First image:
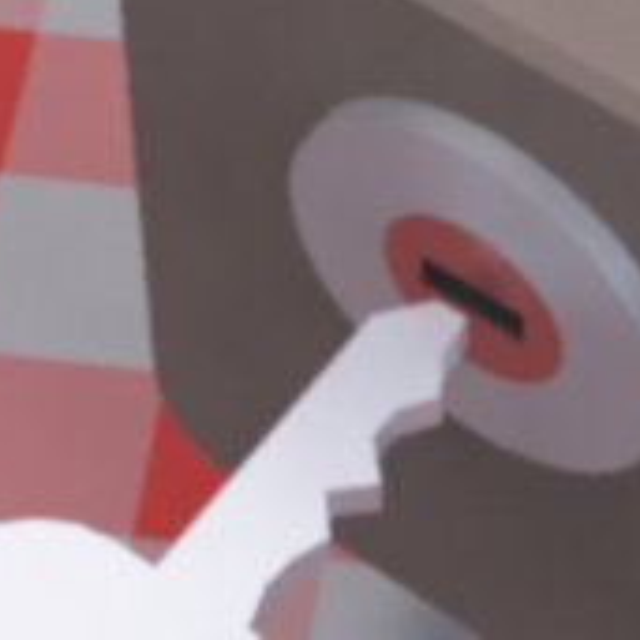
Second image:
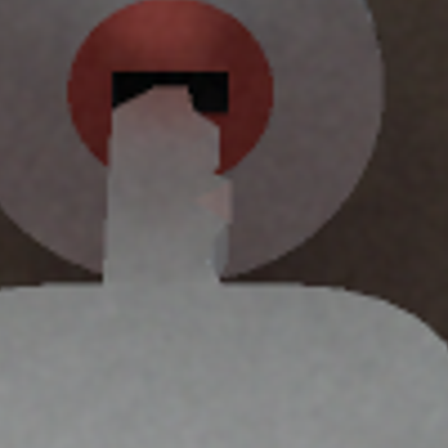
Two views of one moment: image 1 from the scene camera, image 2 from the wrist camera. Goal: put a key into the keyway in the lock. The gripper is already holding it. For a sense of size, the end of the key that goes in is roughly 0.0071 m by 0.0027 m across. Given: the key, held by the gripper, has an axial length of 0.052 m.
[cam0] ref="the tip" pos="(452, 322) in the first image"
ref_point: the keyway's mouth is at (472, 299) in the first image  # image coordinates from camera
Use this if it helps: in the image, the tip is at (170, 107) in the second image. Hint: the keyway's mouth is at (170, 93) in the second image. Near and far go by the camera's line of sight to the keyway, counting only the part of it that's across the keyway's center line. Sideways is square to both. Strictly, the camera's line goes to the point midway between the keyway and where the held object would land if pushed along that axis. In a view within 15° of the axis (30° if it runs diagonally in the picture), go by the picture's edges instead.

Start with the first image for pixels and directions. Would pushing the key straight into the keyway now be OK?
Yes. It's lined up and straight, so guide it straight in.
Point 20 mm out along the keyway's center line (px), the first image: (266, 542)
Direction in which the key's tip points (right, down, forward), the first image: [0.58, -0.55, 0.60]
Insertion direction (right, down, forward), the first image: [0.58, -0.54, 0.61]
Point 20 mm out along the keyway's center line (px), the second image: (170, 256)
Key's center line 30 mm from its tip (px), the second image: (171, 388)
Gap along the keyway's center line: 2.0 mm
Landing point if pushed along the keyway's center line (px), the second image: (170, 93)
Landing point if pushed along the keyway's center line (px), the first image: (472, 299)
